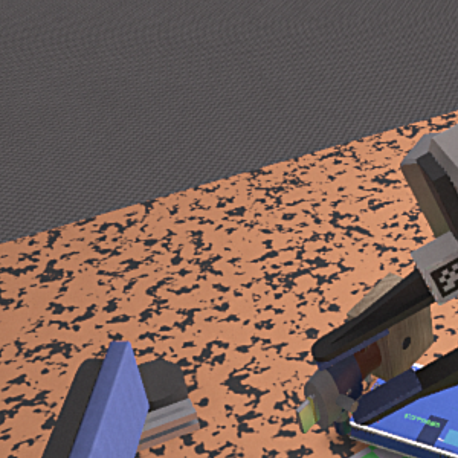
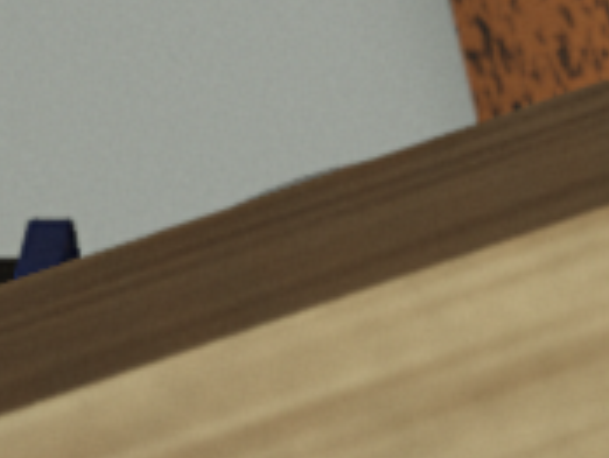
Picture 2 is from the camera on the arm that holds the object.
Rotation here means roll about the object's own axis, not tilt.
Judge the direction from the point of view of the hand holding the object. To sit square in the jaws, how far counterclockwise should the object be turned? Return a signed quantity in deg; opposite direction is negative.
-18.1
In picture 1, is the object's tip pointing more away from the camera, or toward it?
toward
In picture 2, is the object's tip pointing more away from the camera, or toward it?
away
